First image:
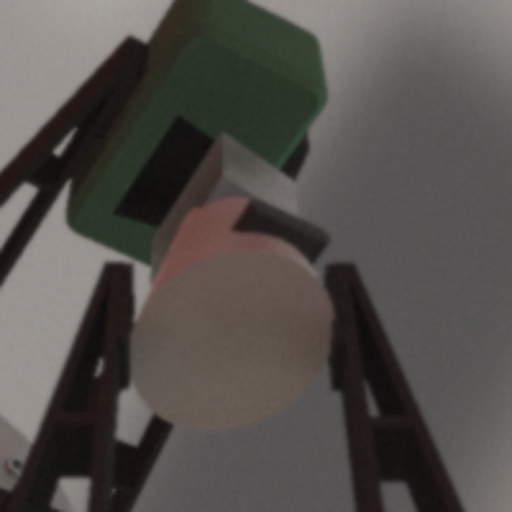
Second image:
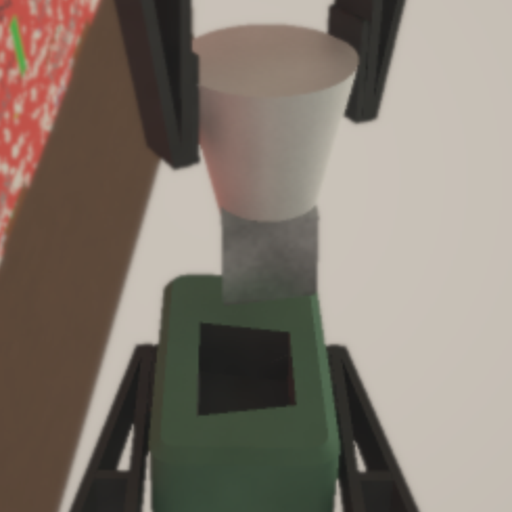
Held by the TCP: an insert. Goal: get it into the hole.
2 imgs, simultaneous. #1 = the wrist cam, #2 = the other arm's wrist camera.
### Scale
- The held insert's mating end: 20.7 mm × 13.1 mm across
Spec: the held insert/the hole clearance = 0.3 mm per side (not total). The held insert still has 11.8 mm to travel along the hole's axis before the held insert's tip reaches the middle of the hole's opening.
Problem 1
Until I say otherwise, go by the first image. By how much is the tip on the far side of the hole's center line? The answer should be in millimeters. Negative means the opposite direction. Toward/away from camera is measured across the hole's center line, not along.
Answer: -5.2
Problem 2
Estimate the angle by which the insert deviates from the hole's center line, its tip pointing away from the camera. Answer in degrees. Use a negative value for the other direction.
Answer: 3
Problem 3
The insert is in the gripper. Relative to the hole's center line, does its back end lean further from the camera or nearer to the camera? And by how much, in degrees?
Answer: 3° nearer
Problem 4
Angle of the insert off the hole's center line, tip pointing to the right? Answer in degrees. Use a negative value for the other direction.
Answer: 0
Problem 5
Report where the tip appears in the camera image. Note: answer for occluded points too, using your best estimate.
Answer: x=226, y=201
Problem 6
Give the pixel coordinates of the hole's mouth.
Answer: x=182, y=183
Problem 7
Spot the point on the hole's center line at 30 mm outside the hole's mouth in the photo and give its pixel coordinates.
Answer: x=179, y=312
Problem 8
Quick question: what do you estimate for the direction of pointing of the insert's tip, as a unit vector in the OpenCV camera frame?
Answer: [0.02, -0.48, 0.88]
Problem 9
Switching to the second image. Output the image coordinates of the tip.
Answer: x=267, y=267
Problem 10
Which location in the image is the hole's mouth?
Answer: x=245, y=366
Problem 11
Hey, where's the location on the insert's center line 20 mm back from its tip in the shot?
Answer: x=267, y=140
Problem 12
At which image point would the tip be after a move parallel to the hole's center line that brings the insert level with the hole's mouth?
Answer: x=265, y=334
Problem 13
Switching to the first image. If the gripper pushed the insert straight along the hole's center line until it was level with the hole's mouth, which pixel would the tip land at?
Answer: x=225, y=155
